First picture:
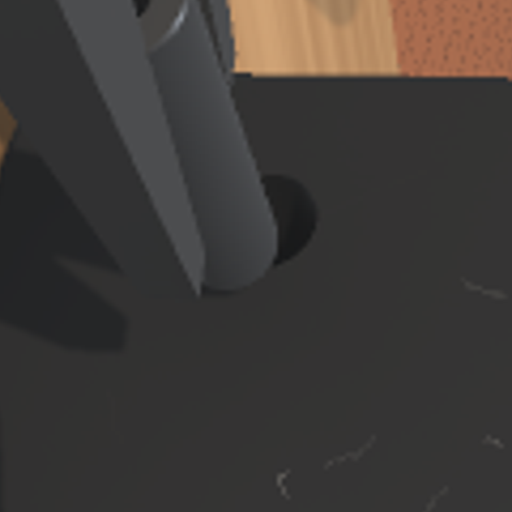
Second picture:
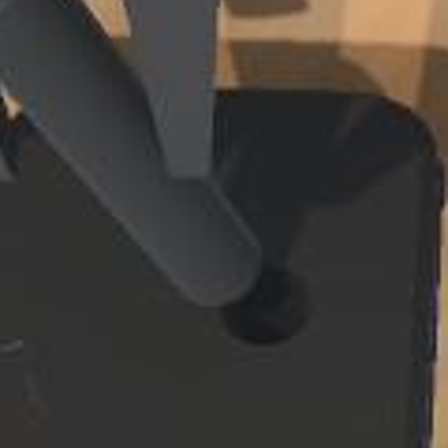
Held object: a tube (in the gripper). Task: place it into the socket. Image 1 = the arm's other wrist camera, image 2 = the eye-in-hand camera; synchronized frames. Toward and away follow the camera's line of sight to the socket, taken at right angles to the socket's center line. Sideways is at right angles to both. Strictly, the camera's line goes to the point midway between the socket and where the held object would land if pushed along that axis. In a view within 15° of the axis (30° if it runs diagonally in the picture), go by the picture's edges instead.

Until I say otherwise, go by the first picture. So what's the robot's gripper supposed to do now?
Swing the tube's tail end 3° to the left and 16° further from the camera, pivoting on its tip. Move the tube 4 mm to the right and 3 mm further from the camera. Then guide it straight in.

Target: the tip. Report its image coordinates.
(227, 240)

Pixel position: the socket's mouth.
(266, 221)

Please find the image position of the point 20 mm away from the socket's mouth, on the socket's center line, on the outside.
(199, 107)

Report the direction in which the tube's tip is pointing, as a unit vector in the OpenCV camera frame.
[-0.04, 0.13, 0.99]

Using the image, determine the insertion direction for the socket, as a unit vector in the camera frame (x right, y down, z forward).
[0.15, 0.33, 0.93]

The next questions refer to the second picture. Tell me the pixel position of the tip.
(217, 263)

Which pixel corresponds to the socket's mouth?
(265, 304)

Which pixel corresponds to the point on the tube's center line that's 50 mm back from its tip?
(17, 11)

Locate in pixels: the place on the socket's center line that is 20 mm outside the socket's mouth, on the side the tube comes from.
(250, 184)

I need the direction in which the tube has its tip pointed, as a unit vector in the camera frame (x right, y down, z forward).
[0.19, 0.27, 0.94]

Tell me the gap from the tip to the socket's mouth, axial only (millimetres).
5 mm

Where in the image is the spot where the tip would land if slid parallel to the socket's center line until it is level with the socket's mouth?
(221, 291)

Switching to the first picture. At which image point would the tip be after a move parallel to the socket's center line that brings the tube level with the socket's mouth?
(243, 266)

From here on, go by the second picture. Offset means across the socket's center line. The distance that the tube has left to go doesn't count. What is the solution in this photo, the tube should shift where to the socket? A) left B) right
B

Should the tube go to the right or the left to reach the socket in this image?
The right

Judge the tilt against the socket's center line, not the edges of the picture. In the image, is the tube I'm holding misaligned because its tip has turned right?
Yes

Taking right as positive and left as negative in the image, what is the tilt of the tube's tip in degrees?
13°

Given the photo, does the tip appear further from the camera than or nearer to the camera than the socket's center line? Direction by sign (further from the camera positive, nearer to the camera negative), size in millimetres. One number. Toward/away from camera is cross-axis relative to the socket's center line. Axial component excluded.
2
